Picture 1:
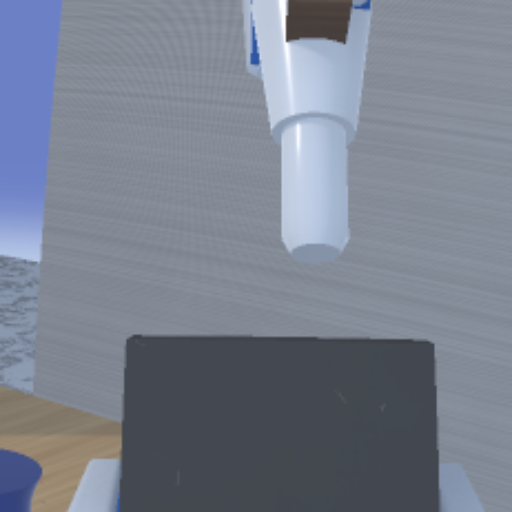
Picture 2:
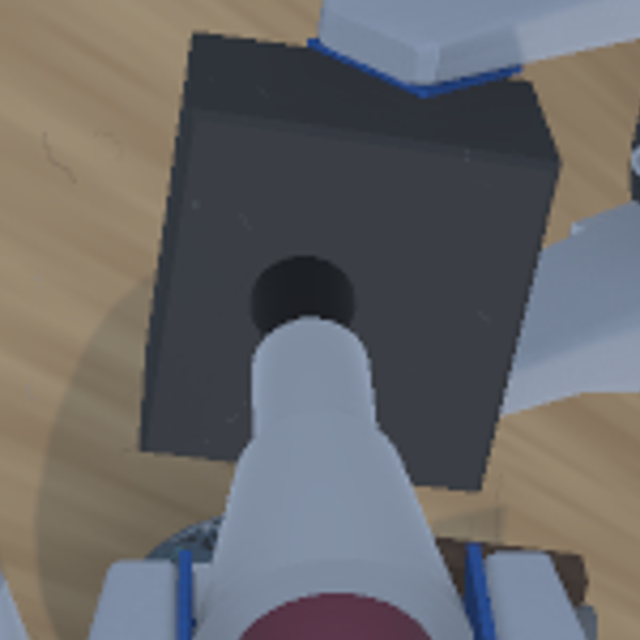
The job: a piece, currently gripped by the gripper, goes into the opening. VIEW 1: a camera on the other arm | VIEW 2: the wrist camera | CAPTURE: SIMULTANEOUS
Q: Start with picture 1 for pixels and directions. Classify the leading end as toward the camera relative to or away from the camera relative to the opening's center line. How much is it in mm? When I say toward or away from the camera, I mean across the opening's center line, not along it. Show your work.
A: Picture 1: leading end at [315, 253], opening at [278, 385]
Picture 2: leading end at [309, 355], opening at [302, 303]
Let g be the gap along the axis, d the offset away from picture 1's camera, and s the offset to the right in picture 1
s ≈ 5.2 mm
In picture 1 it looks 18.8 mm out along the axis: 0.96 g - 0.28 d + 0.01 s = 18.8
In picture 2 it looks 0.3 mm across the axis (right is positive): -0.96 d + 0.28 s = 0.3
Solving: g = 19.9 mm, d = 1.2 mm
Answer: 1.2 mm away

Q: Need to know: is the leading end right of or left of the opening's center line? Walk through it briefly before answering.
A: Leading end at [315, 253], opening at [278, 385]
Gap along the axis ≈ 20.0 mm
Pushed straight in, it lands at [316, 388]
Its miss has a component of 38.5 px right
Scale that way ≈ 7.38 px/mm
Offset = 38.5 / 7.38 = 5.2 mm
Answer: right

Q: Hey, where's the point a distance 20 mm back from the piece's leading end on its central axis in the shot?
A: [313, 132]

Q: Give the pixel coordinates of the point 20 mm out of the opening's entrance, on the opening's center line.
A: [278, 250]

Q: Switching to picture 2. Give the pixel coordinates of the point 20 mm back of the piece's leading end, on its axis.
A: [319, 485]

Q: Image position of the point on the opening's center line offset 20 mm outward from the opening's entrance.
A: [310, 412]

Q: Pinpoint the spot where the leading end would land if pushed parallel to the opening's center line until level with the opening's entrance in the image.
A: [302, 251]
